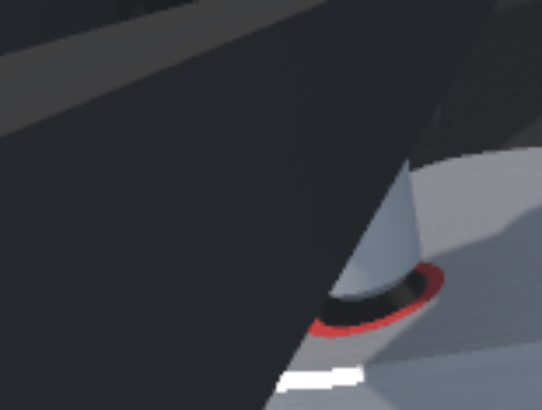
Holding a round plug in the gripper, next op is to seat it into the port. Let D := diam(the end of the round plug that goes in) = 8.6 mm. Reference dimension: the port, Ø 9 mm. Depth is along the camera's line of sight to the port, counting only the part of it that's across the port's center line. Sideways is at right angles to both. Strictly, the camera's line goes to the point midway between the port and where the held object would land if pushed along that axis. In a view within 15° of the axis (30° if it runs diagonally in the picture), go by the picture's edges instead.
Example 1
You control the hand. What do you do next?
It's lined up and straight, so slide it straight in.
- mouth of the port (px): [373, 297]
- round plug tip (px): [371, 280]
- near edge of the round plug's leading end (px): [374, 295]
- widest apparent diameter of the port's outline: 117 px
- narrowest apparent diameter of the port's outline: 45 px
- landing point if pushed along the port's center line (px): [374, 297]
